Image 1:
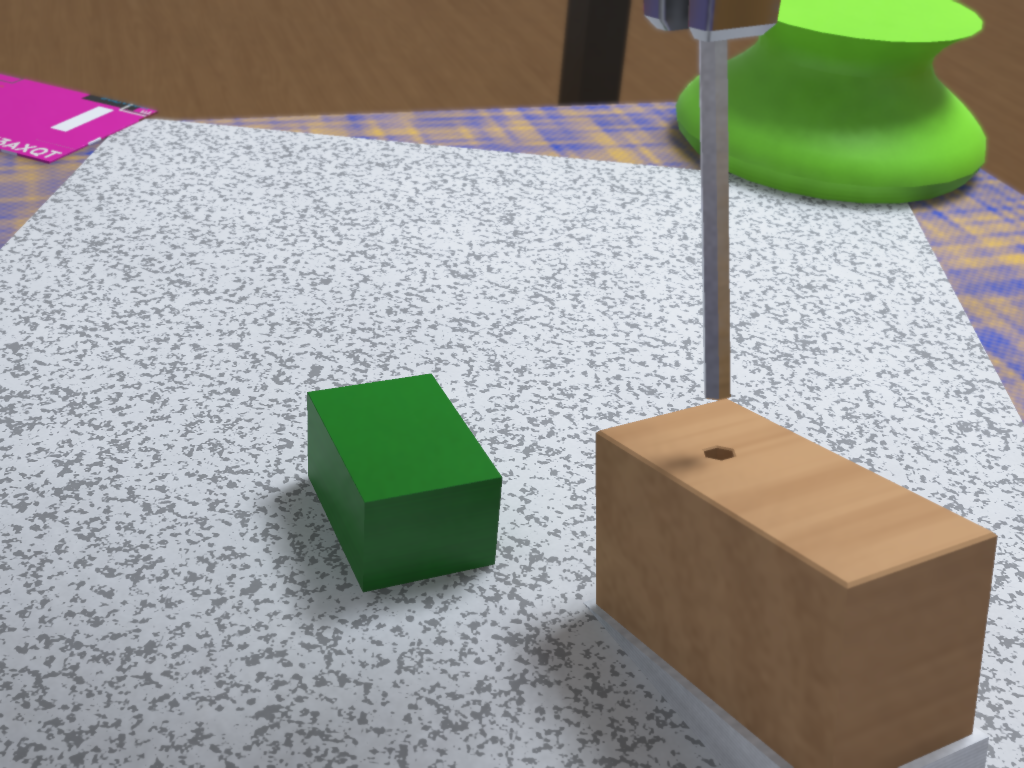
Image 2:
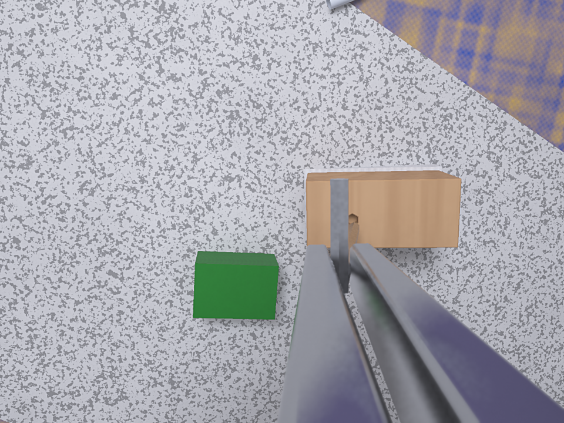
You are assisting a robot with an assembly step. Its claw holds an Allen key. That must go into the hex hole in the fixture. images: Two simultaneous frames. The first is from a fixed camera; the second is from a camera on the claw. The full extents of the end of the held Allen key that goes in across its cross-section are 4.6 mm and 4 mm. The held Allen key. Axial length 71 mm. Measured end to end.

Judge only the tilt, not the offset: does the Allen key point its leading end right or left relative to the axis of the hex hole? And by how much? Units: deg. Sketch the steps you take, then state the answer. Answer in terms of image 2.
Leading end at (354, 227)
50 mm back along its center line: (345, 261)
If it were straight, that would be at (368, 269)
The difference has a component of 23.9 px left
At about 3.7 px/mm, that's 23.9 / 3.7 = 6.5 mm
Its back end leans asin(6.5 / 50) = 7° that way, so its leading end points right
Final answer: 7 deg right
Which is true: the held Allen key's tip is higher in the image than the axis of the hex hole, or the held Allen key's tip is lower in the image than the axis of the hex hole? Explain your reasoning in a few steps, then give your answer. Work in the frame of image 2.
Leading end at (354, 227), hex hole at (352, 220)
Gap along the axis ≈ 9.9 mm
Pushed straight in, it lands at (352, 222)
Its miss has a component of 1.8 px toward the bottom of the picture
Scale that way ≈ 2.4 px/mm
Offset = 1.8 / 2.4 = 0.8 mm
Final answer: lower
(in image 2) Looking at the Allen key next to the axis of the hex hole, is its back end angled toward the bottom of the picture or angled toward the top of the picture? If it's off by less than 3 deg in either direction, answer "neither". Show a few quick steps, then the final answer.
Leading end at (354, 227)
50 mm back along its center line: (345, 261)
If it were straight, that would be at (368, 269)
The difference has a component of 6.8 px toward the top of the picture
At about 3.5 px/mm, that's 6.8 / 3.5 = 1.9 mm
Its back end leans asin(1.9 / 50) = 2° that way, so its leading end points toward the bottom of the picture
Final answer: neither
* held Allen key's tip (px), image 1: (717, 397)
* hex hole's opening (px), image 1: (719, 452)
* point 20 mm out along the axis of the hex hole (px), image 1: (723, 336)
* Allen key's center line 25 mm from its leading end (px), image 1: (715, 240)
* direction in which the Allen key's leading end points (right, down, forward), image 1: [0.05, 0.97, 0.23]
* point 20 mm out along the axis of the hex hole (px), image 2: (356, 231)
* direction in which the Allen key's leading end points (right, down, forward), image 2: [0.22, -0.14, 0.97]
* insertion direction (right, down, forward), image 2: [0.09, -0.19, 0.98]
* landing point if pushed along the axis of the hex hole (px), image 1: (715, 453)
